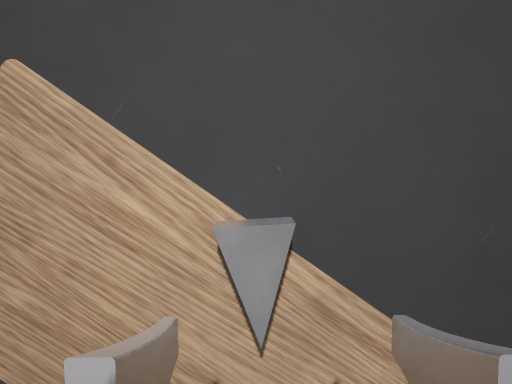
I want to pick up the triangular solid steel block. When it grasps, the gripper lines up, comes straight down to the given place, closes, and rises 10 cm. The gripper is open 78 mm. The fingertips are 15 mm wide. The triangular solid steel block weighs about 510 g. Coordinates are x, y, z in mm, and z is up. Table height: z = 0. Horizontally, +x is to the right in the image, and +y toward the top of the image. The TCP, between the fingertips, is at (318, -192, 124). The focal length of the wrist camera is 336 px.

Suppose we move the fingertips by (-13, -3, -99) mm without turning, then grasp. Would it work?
Yes
